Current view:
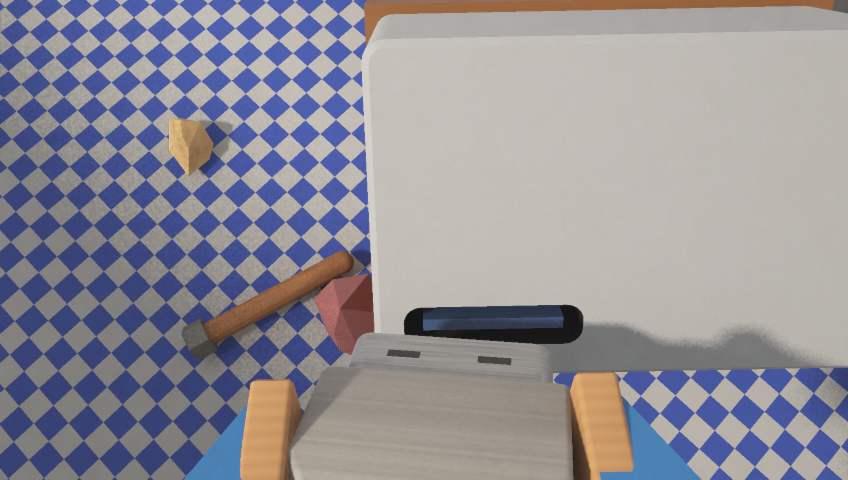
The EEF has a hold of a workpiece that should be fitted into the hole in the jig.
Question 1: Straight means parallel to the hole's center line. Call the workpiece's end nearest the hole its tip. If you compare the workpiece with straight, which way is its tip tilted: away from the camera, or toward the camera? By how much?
Toward the camera, 4.8 degrees

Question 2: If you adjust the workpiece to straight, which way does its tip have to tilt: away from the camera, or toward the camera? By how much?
Away from the camera, 4.8 degrees

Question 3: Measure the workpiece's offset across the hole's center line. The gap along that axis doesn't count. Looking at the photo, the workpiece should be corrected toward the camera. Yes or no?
No
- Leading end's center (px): (452, 355)
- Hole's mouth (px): (493, 325)
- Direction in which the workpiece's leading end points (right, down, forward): [0.15, -0.47, 0.87]
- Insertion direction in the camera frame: [-0.01, -0.38, 0.93]
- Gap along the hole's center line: 14 mm
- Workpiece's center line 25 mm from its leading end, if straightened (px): (461, 458)
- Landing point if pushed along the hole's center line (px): (449, 314)
